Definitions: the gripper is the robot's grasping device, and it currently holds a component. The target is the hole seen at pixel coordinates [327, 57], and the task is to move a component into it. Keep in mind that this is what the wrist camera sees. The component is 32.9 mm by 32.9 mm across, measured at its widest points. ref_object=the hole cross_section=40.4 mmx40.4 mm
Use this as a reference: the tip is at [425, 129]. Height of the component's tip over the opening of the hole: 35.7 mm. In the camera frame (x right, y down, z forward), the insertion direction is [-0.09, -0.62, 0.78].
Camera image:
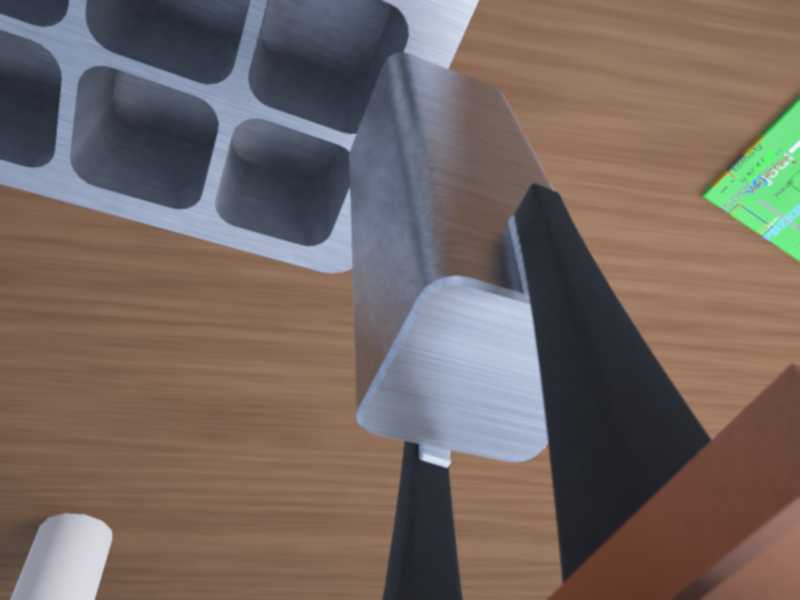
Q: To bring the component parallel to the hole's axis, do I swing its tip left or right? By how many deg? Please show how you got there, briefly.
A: Tip at [425, 129]
50 mm back along its center line: [452, 237]
If it were straight, that would be at [456, 233]
The difference has a component of 3.9 px left
At about 5.11 px/mm, that's 3.9 / 5.11 = 0.8 mm
Its back end leans asin(0.8 / 50) = 1° that way, so its tip points right
Answer: 1° left
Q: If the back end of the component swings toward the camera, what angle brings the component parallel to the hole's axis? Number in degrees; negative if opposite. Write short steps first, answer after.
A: If it were straight, the component would be seen about 24° from end-on
It's seen about 25° from end-on
Its back end leans 25 - 24 = 1° away from the camera, so its tip points toward the camera
Answer: 1
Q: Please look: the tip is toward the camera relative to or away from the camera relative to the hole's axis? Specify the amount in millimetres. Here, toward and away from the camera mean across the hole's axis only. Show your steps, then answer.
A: Tip at [425, 129], hole at [327, 57]
Gap along the axis ≈ 35.7 mm
Pushed straight in, it lands at [411, 82]
Its miss has a component of 37.1 px away from the camera
Scale that way ≈ 3.41 px/mm
Offset = 37.1 / 3.41 = 10.9 mm
Answer: 10.9 mm away
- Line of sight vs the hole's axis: 17°
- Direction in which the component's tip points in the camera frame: [-0.07, -0.63, 0.77]
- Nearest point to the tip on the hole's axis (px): [327, 103]
